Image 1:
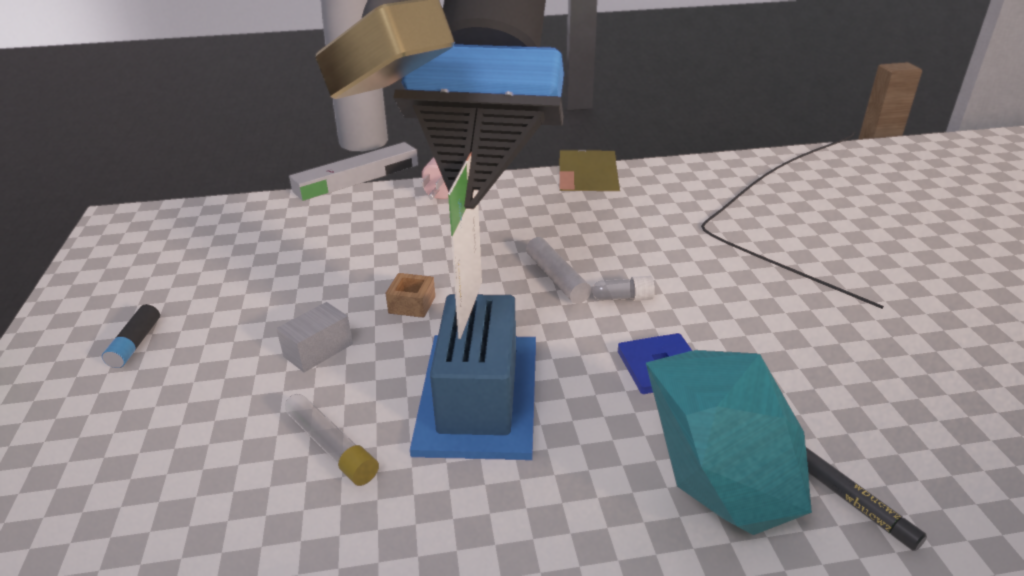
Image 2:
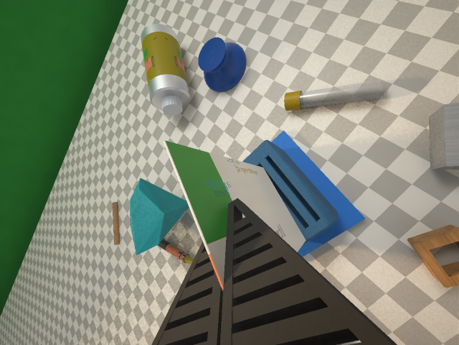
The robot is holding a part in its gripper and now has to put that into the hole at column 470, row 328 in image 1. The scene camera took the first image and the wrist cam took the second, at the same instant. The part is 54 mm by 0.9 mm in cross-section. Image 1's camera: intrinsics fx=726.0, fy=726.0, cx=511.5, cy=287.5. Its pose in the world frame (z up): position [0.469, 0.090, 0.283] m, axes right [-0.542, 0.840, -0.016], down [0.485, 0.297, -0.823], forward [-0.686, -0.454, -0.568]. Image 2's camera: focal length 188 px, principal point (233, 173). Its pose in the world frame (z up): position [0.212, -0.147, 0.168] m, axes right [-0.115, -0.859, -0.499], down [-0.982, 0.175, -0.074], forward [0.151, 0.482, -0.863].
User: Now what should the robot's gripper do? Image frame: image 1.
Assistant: Twist the part 8 degrees counterclockwise, as seen from its rear end. Move the part 1.1 mm left and 6.1 mm towards the camera. Then slide it straight in.
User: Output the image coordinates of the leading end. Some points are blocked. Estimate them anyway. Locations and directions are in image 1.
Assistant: (470, 309)
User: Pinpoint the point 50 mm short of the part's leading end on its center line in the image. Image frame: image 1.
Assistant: (466, 232)
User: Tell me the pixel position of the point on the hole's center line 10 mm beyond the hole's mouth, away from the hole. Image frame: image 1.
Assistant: (469, 314)
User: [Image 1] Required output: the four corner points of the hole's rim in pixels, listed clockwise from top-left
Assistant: (472, 299), (477, 299), (468, 361), (462, 361)
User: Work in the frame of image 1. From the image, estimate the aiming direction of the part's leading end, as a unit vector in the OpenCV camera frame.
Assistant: [0.02, 0.82, 0.57]
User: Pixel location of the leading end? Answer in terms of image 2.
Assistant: (282, 201)
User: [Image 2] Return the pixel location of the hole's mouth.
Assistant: (281, 193)
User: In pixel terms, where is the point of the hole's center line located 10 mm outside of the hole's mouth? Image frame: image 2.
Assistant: (276, 193)
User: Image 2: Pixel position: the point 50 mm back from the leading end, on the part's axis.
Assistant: (251, 208)
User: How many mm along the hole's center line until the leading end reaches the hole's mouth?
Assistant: 9.1 mm
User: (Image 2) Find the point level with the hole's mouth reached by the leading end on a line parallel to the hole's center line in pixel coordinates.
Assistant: (286, 200)
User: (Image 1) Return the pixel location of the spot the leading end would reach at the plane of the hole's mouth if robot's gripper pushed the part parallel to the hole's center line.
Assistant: (471, 322)
